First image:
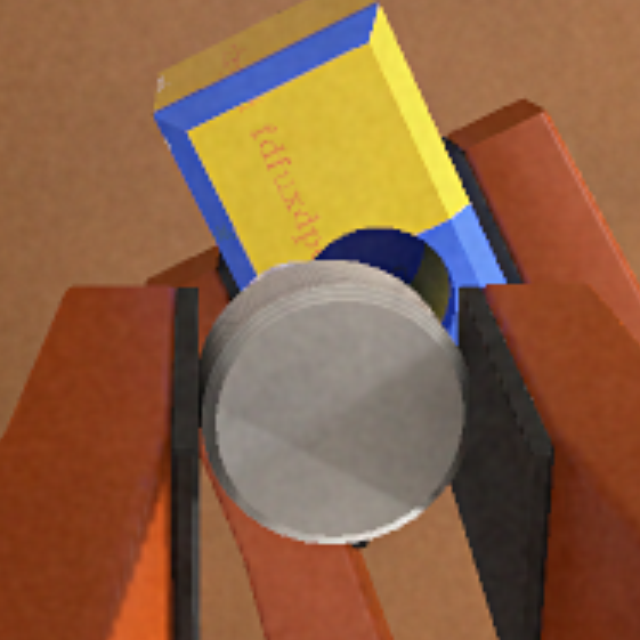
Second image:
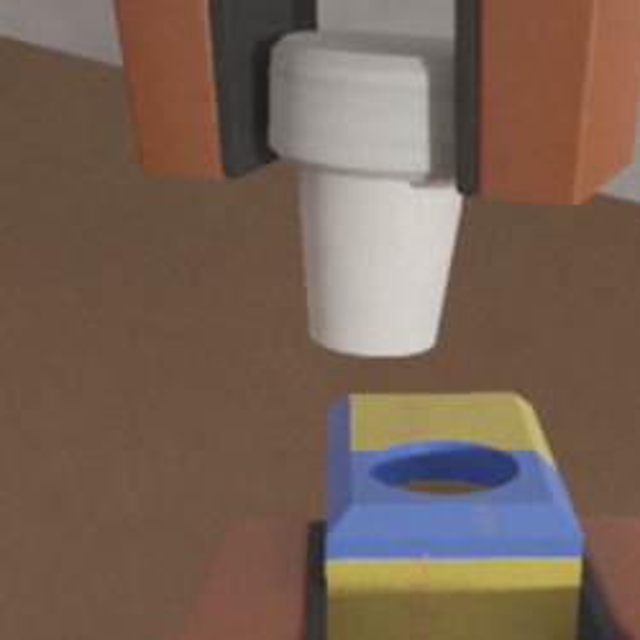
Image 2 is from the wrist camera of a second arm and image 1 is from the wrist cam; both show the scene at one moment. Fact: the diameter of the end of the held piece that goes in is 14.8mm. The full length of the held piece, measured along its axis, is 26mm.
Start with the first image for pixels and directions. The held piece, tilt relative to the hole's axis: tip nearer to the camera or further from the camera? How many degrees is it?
1° nearer
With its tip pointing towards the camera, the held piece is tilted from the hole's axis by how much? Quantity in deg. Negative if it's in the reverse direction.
1
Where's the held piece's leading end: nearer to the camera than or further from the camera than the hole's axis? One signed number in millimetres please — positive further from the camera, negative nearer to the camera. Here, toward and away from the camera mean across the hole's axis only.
-3.3
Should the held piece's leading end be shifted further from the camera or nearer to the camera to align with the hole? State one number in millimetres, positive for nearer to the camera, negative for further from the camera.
-3.3
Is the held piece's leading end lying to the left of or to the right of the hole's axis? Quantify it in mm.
7.4 mm left
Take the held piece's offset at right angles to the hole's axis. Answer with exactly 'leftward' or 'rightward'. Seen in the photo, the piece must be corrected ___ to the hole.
rightward
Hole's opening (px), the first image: (376,304)
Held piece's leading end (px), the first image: (298,327)
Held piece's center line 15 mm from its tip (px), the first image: (320,376)
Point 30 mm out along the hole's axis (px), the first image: (412,400)
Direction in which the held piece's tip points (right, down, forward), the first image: [-0.05, -0.31, 0.95]
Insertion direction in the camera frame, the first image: [0.01, -0.30, 0.95]
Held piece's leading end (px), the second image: (372,336)
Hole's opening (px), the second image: (442,466)
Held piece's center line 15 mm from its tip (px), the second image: (381,176)
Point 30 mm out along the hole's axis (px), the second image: (450,145)
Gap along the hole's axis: 11.7 mm
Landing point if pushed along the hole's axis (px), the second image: (372,450)
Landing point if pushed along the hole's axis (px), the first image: (292,294)
